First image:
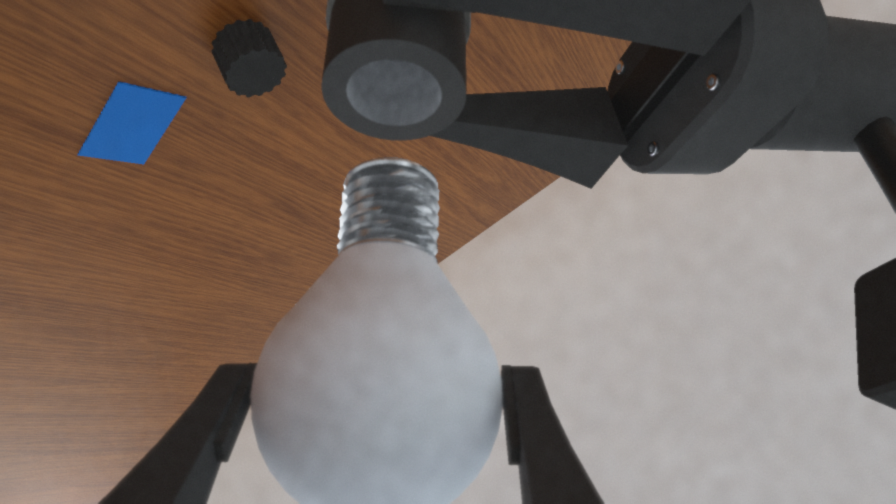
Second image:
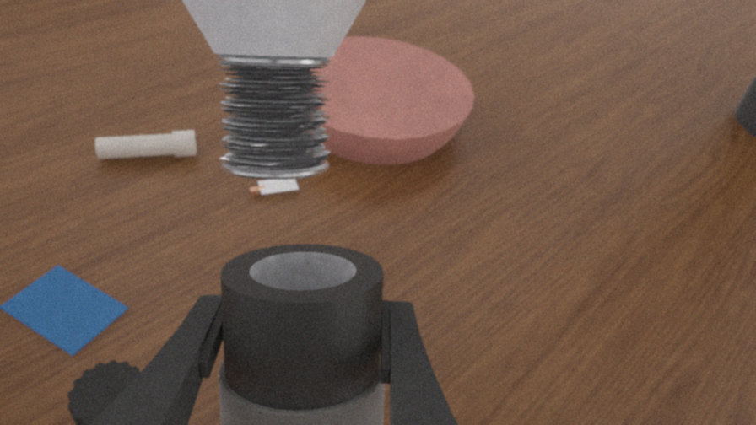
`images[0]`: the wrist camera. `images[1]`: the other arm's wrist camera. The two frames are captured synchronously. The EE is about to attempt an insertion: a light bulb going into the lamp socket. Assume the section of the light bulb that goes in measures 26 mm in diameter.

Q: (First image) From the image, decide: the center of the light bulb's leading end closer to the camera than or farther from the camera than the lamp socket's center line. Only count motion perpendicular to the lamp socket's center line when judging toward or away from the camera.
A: Farther

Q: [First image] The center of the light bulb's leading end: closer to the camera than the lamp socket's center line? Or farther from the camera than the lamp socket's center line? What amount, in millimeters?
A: 7 mm farther
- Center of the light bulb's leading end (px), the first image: (391, 184)
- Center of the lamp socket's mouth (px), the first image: (394, 94)
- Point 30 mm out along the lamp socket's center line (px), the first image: (388, 181)
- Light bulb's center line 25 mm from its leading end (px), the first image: (387, 265)
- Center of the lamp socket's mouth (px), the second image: (303, 269)
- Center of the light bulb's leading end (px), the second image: (276, 169)
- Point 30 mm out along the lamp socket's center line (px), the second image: (303, 151)
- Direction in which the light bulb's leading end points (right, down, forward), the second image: [-0.03, 0.96, 0.27]
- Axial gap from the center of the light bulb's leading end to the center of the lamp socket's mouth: 26 mm
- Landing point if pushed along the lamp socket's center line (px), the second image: (277, 271)
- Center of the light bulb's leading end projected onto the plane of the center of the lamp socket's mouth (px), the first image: (396, 110)
